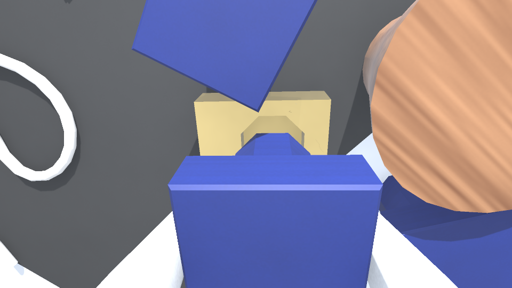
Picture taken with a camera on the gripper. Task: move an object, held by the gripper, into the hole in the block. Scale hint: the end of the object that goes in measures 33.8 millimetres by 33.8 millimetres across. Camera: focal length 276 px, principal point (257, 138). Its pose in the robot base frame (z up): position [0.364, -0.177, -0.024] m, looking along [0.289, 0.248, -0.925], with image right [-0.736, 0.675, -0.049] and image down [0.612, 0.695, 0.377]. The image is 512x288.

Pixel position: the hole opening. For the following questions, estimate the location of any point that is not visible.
(272, 145)

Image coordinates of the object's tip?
(272, 167)

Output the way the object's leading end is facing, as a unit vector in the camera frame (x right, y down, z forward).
[0.05, -0.38, 0.93]

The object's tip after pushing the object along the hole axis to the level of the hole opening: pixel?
(272, 145)

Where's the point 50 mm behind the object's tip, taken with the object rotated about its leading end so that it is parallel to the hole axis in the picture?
(273, 247)

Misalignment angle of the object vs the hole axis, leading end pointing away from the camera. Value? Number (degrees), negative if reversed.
0

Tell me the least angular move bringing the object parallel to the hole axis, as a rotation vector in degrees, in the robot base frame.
[0, 0, 0]

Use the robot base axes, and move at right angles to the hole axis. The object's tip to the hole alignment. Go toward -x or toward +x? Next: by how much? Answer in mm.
0.0 mm

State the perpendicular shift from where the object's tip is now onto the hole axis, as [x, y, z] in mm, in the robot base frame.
[0.0, 0.0, 0.0]

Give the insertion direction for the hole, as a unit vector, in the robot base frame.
[0.00, 0.00, -1.00]

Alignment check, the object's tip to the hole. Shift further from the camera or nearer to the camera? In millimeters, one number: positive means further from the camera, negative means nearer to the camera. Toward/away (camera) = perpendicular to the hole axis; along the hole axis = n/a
0.0
